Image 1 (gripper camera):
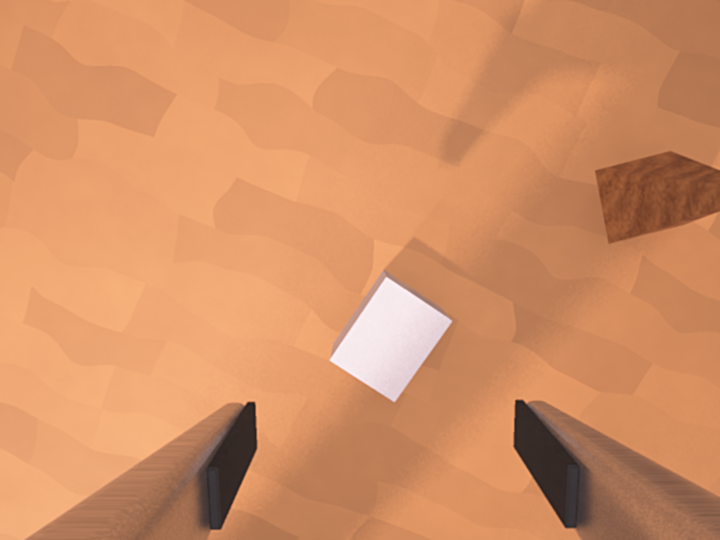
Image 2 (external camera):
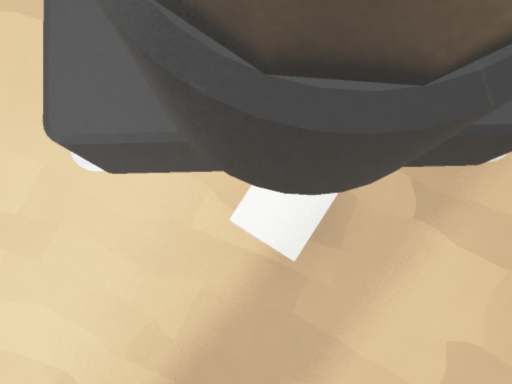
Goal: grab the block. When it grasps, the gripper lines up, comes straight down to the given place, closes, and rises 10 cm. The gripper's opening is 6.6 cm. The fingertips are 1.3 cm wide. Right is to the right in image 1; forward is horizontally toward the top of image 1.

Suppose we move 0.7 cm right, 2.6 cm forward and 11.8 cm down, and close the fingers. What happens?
A finger catches its edge, and pushes it aside.

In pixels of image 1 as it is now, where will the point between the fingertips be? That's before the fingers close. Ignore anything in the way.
[387, 267]

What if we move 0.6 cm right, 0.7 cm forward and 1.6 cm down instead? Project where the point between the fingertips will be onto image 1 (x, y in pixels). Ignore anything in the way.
[403, 373]

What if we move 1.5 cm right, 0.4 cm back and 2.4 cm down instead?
[430, 399]

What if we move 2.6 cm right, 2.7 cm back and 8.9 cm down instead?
[431, 388]

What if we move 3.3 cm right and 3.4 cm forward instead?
[518, 293]

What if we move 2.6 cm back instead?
[384, 517]
